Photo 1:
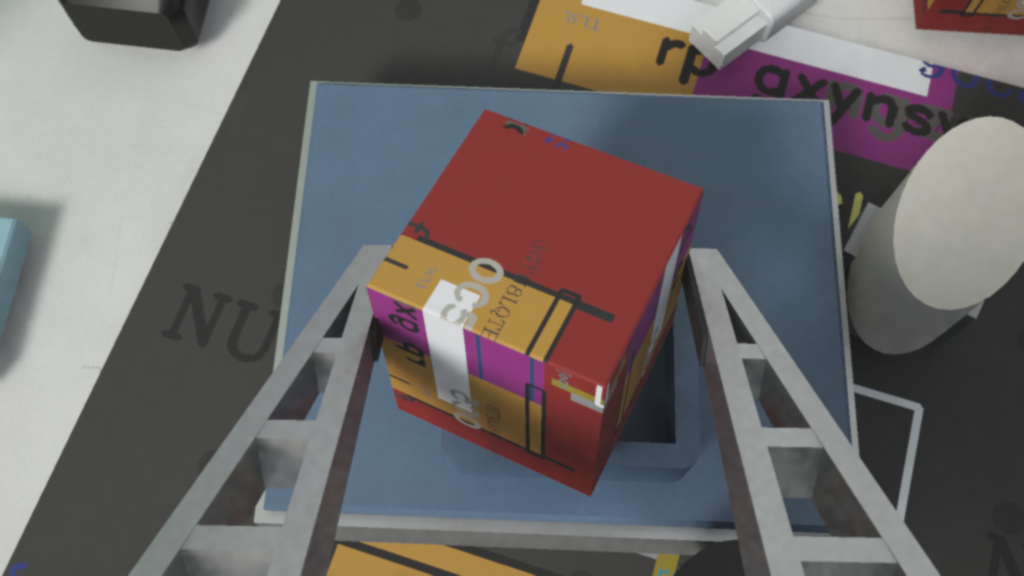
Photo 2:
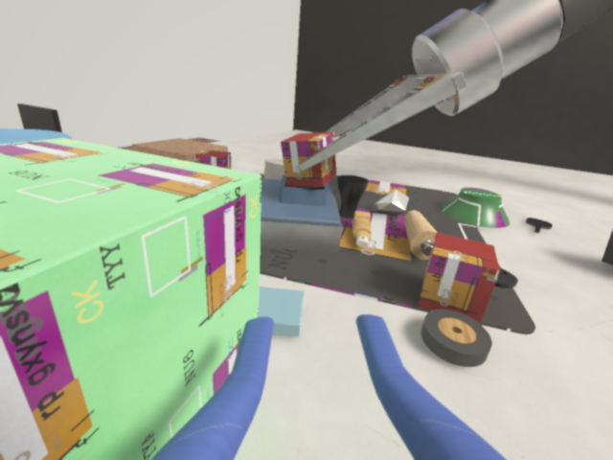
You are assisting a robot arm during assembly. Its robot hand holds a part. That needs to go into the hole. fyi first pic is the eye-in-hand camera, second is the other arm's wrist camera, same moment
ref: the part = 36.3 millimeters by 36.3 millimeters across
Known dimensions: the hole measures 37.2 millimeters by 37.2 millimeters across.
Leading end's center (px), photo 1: [538, 366]
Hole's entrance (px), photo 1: [572, 339]
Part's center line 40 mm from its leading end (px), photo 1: [540, 236]
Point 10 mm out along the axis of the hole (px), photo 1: [576, 321]
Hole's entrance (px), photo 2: [305, 182]
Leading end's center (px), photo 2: [312, 180]
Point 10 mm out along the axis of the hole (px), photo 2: [305, 172]
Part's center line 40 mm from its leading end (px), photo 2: [307, 137]
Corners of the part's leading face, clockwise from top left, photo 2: [286, 185], [303, 174], [336, 174], [323, 187]
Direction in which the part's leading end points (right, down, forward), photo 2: [0.11, 0.90, 0.42]
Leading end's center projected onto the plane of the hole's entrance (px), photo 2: [312, 185]
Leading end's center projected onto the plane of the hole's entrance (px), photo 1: [537, 373]
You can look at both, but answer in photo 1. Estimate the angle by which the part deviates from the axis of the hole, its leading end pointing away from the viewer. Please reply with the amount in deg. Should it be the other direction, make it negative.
-10.7
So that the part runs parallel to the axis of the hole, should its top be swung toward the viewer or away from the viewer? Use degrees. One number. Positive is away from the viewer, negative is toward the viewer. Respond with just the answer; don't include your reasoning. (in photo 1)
-10.7
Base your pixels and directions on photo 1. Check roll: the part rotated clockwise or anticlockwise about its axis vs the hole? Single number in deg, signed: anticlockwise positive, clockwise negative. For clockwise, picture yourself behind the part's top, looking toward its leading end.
-24.1
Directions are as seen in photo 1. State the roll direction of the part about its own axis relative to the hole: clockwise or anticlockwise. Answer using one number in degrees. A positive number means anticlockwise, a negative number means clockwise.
-24.1
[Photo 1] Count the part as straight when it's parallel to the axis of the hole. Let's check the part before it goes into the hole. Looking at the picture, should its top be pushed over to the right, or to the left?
Right
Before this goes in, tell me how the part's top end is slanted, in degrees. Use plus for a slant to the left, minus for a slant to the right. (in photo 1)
+3.1°
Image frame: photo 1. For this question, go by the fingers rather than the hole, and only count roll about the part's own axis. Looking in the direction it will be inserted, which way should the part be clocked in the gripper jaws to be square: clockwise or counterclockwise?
Counterclockwise
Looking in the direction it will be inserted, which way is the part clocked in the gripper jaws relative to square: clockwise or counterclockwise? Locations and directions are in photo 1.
Clockwise
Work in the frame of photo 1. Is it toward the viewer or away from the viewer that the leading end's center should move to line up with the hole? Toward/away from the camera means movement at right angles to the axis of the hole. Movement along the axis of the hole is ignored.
Away
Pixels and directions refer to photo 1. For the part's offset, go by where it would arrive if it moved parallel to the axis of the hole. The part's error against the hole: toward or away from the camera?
Toward
